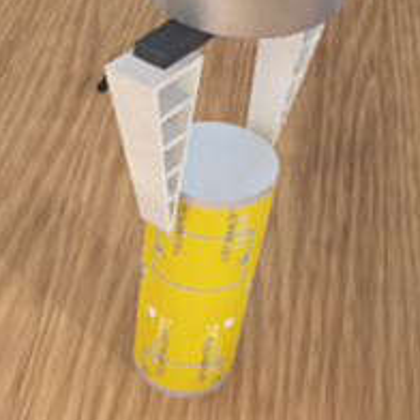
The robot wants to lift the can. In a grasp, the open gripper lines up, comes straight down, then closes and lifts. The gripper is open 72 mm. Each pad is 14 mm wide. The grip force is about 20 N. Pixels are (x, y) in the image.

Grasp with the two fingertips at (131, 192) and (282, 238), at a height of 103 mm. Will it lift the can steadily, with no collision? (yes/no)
yes
